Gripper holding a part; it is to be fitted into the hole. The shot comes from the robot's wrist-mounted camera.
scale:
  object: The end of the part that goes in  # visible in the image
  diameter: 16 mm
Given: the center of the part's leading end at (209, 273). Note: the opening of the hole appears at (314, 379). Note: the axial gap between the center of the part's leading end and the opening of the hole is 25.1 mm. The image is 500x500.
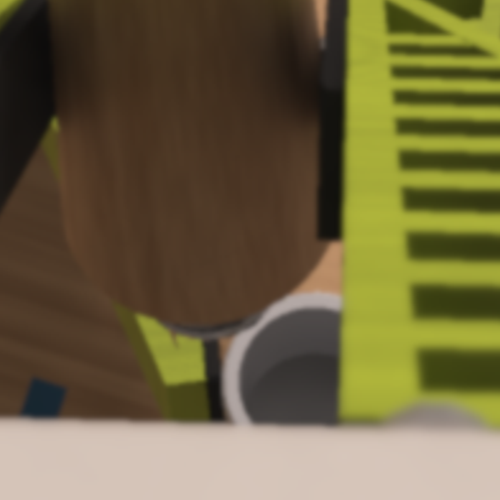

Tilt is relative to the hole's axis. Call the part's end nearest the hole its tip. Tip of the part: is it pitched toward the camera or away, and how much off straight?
Toward, 5°
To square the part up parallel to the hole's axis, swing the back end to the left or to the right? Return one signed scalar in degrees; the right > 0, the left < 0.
0
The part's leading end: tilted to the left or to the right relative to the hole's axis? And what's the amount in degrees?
0 deg
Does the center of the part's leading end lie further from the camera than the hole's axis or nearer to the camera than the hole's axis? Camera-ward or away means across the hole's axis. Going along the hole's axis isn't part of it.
further
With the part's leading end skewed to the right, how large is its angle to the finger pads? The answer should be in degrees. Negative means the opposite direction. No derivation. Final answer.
0
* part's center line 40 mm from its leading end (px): (189, 68)
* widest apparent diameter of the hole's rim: 152 px
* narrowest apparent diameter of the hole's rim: 147 px
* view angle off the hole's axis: 18 deg
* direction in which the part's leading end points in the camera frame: [-0.02, 0.59, 0.81]
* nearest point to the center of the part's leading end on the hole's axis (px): (313, 302)
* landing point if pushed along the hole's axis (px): (219, 352)
